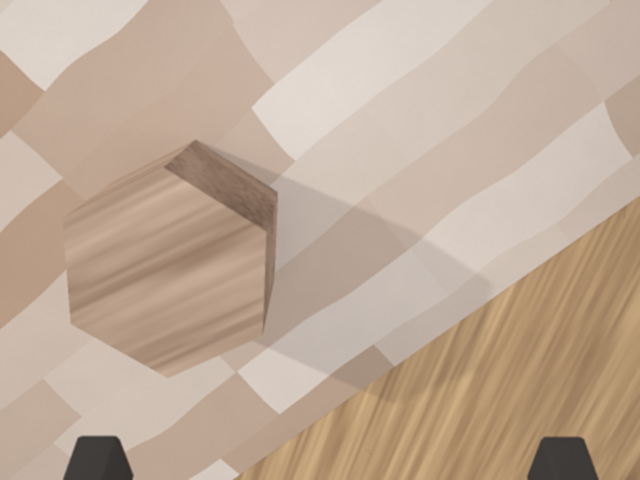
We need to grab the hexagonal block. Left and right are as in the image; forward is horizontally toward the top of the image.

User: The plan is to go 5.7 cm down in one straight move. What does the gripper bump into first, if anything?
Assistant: The hexagonal block
